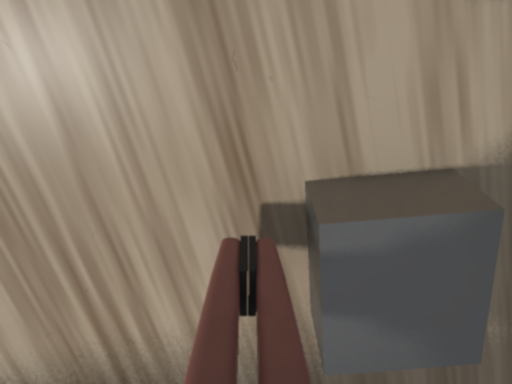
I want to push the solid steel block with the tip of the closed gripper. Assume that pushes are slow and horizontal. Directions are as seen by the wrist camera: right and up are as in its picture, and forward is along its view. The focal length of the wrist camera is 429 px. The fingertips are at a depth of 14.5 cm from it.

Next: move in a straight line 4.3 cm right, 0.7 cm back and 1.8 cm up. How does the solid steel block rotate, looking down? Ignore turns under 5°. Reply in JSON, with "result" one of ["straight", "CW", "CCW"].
{"result": "CW"}

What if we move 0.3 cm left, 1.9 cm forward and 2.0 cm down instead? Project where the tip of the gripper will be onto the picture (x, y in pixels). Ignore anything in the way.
(240, 301)

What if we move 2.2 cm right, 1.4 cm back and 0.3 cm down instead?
(320, 273)

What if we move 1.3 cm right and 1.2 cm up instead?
(287, 221)
